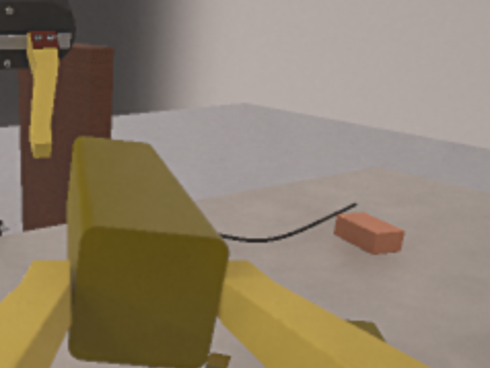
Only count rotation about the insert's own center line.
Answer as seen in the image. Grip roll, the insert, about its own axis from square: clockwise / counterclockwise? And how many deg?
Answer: 6° clockwise
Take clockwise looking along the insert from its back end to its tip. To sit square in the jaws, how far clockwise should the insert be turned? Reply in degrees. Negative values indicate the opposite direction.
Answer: -6
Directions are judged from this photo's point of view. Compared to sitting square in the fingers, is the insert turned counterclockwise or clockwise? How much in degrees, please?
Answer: 6° clockwise
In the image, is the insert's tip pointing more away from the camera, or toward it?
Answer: Away
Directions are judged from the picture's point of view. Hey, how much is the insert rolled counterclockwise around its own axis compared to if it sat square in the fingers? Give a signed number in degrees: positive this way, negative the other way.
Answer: -6
